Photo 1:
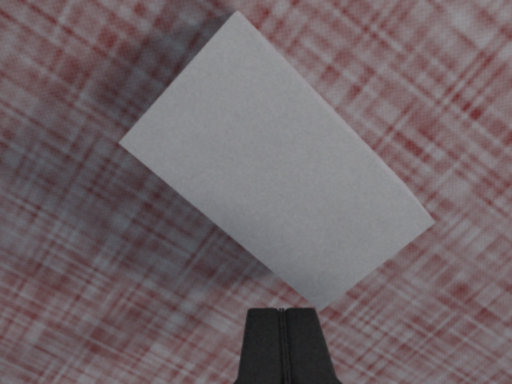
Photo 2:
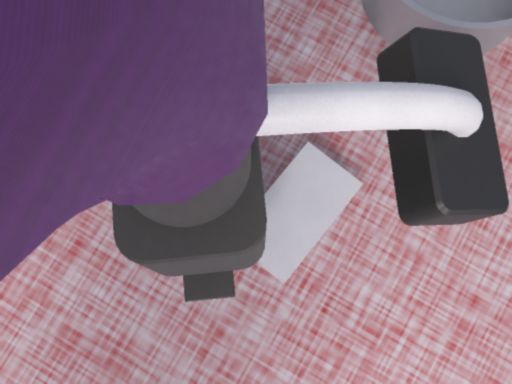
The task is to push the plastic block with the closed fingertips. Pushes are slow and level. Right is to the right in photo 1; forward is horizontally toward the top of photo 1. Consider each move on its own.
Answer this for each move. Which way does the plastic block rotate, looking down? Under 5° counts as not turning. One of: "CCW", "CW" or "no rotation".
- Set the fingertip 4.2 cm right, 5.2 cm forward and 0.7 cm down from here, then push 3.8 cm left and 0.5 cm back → CW
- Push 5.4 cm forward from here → CCW
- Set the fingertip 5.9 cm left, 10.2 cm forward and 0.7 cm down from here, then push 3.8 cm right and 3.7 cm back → no rotation
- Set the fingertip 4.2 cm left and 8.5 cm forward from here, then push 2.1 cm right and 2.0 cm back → no rotation
